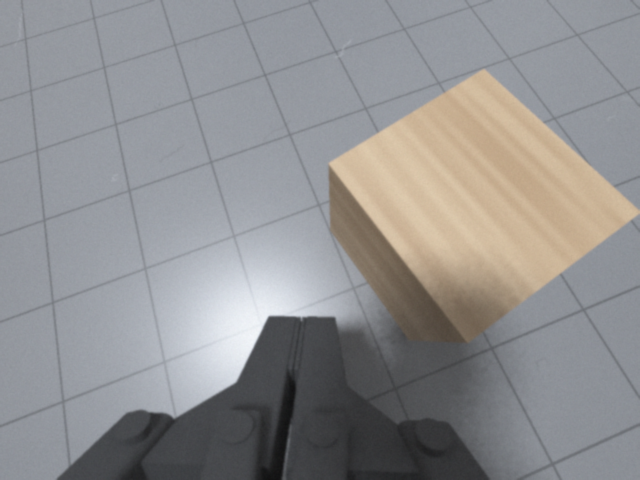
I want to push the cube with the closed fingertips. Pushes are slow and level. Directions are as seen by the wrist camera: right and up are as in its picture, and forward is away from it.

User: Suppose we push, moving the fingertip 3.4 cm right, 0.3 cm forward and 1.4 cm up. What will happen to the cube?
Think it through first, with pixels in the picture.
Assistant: The push goes from [302, 339] to [438, 281].
In the picture, it goes mostly right.
The center of mass is at [441, 224]. Projected to the push's height, it's at [450, 214].
The push's line passes below the center of mass.
Pushing right, below the center of mass, turns it counterclockwise.
Answer: It slides, and turns counterclockwise by about 20° (seen from above).
